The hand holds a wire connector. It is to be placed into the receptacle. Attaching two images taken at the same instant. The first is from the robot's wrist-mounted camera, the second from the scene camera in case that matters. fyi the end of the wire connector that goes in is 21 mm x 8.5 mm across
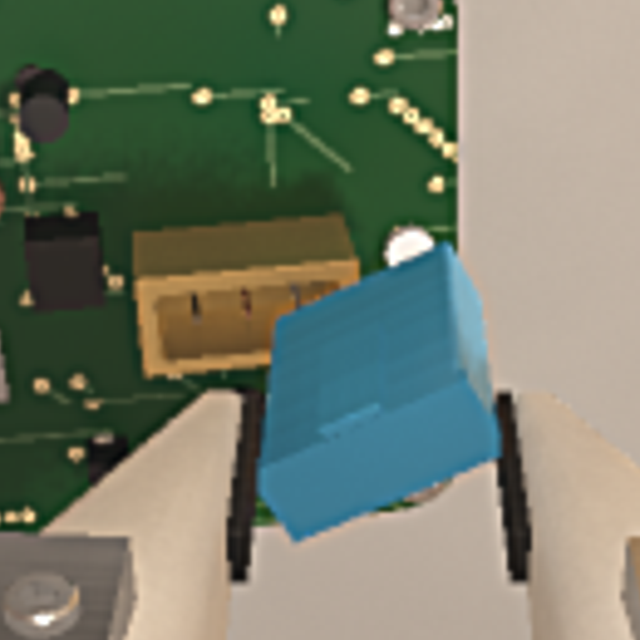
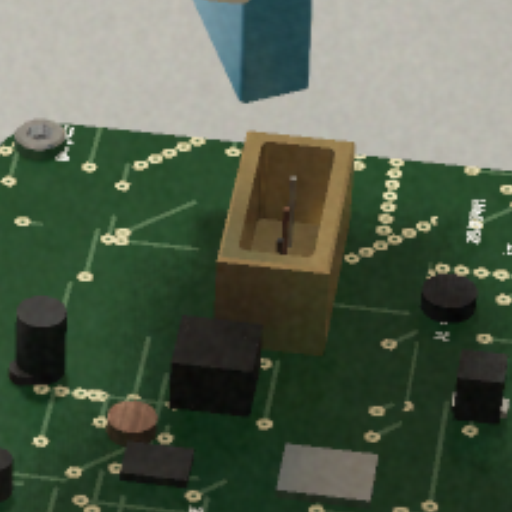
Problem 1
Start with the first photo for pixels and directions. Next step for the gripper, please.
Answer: Swing the wire connector's rear end 9° to the right, pivoting on its leading end. Twist it 26° clockwise, as seen from its rear end. Move the wire connector 14.0 mm to the left and 4.7 mm further from the camera. Then slide it straight in.

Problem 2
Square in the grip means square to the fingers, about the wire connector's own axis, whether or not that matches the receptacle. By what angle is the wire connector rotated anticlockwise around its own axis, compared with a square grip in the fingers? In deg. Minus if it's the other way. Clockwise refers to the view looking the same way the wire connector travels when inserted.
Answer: +28

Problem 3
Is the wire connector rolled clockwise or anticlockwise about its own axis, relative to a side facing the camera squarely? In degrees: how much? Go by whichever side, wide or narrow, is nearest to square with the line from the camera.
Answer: 28° anticlockwise
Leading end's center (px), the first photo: (377, 310)
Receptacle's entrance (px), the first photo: (249, 321)
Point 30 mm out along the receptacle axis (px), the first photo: (279, 469)
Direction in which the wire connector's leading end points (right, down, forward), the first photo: [-0.05, -0.37, 0.93]
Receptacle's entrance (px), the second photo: (287, 198)
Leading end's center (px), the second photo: (247, 37)
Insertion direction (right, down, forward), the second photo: [0.03, 0.74, 0.68]
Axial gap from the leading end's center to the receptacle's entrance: 12.9 mm
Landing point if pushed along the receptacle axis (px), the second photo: (242, 127)
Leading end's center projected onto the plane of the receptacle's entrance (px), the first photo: (358, 255)
